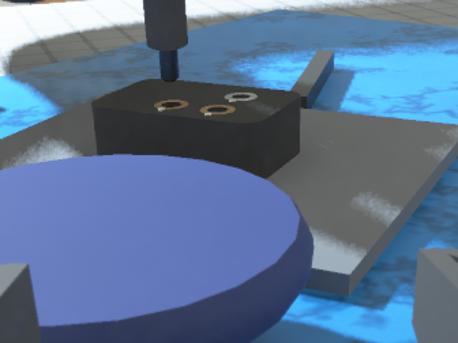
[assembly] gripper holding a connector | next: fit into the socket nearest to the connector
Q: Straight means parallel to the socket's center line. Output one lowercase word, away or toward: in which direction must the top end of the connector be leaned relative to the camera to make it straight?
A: away
